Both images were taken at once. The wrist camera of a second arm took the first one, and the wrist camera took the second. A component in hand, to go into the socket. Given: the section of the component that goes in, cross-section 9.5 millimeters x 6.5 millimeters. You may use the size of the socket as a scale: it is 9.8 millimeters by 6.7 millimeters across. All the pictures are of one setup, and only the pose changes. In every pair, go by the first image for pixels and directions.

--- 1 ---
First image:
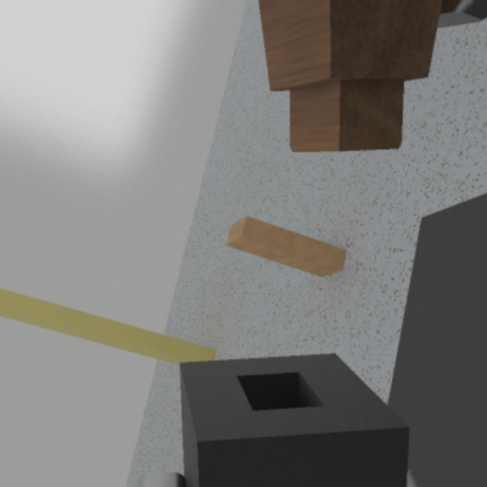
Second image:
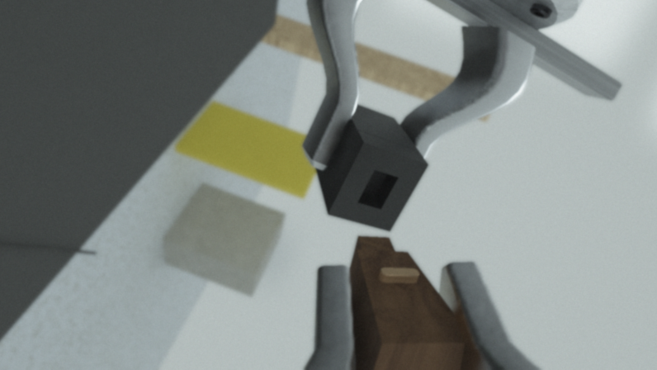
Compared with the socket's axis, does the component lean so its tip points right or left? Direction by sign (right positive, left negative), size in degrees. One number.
0

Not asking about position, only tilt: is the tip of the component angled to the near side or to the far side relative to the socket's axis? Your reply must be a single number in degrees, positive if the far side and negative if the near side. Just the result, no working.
0

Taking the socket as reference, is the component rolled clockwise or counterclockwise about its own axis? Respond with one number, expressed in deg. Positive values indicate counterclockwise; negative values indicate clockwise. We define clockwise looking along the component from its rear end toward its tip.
+13

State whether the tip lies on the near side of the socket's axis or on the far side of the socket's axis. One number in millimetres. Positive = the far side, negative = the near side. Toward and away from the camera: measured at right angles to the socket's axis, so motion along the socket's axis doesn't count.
+5.1

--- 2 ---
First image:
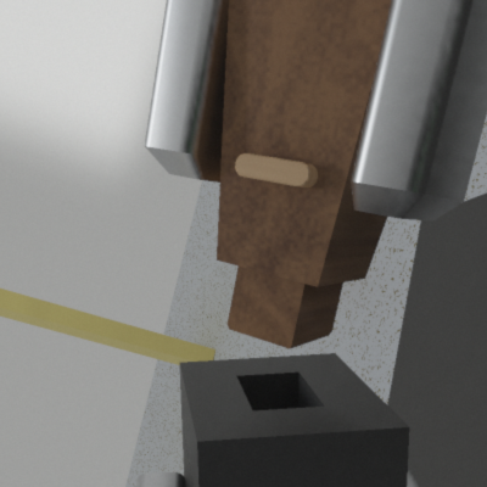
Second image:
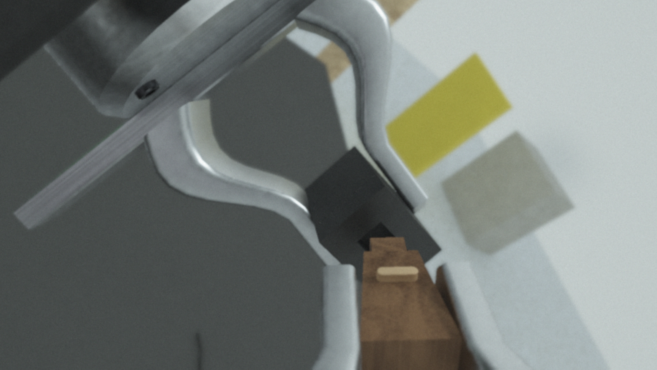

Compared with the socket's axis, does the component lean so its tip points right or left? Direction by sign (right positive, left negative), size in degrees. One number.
-12

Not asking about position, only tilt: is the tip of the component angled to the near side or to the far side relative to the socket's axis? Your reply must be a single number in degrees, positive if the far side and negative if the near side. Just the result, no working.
-2

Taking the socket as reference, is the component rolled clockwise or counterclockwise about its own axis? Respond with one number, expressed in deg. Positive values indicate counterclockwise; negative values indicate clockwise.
-38

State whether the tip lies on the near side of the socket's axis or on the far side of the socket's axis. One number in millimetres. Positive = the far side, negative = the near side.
-1.8

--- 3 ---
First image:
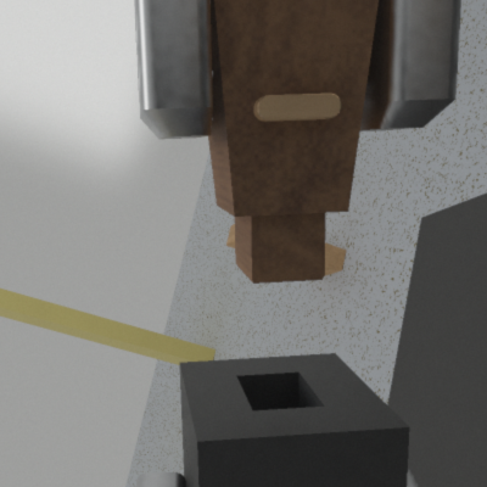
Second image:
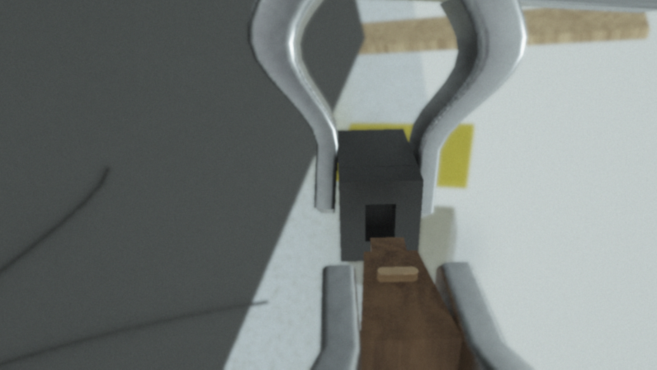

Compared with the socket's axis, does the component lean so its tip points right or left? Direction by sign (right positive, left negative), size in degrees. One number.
0

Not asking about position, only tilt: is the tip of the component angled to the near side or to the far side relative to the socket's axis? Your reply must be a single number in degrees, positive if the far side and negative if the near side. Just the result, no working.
0

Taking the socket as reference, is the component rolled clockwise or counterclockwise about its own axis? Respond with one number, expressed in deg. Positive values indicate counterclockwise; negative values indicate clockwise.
0

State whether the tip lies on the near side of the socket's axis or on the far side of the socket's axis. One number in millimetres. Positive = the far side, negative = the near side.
0.0
